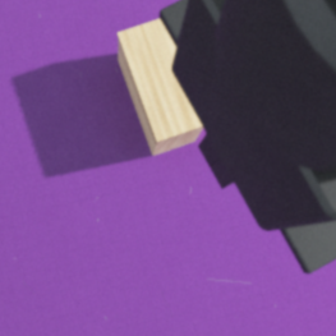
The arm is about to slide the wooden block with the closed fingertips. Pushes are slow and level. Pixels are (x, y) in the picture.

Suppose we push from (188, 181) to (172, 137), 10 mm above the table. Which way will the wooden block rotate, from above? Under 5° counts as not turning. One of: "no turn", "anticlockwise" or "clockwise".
no turn
